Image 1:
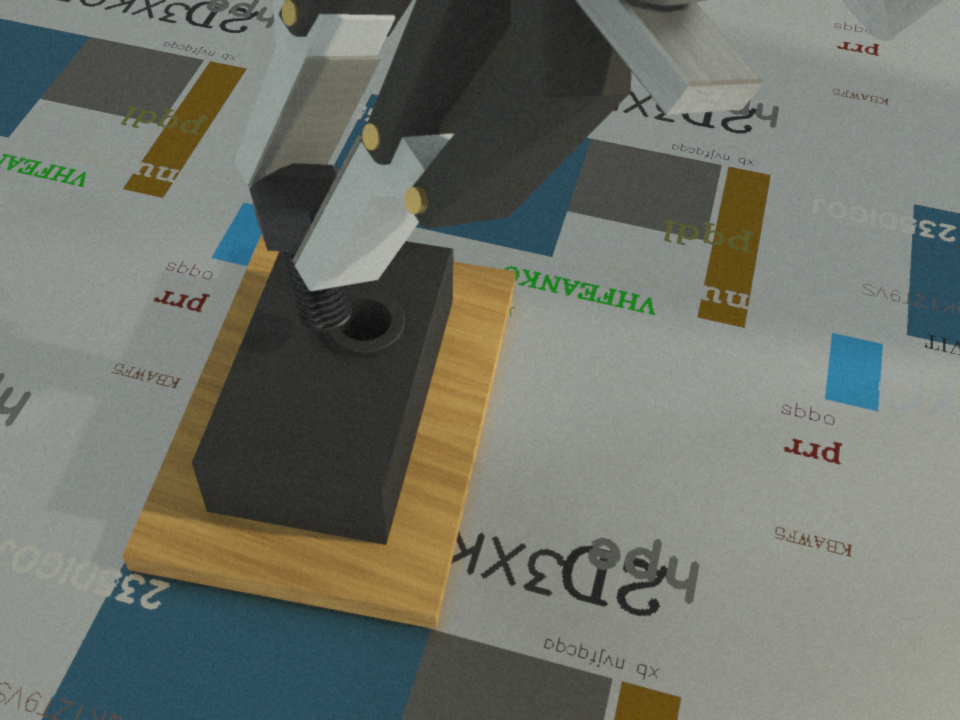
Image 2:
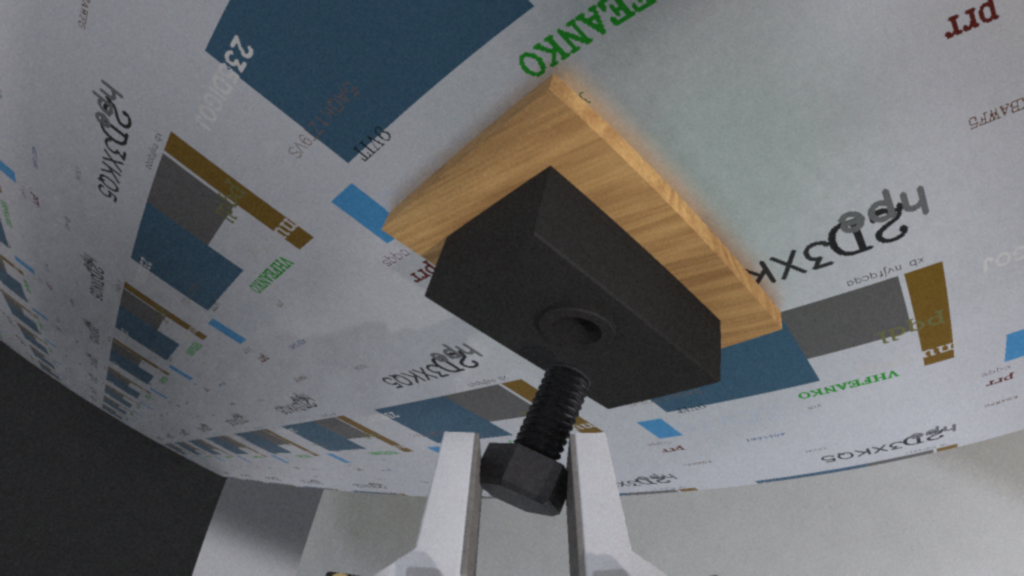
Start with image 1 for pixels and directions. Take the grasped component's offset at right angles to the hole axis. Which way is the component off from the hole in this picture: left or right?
left

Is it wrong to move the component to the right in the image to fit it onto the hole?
No

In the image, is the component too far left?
Yes

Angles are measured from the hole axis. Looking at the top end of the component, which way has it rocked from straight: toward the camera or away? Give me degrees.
Away from the camera, 10°

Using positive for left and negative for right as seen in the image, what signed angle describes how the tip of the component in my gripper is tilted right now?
-5°

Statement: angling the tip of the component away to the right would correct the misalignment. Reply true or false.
false

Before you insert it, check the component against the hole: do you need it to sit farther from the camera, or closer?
Farther
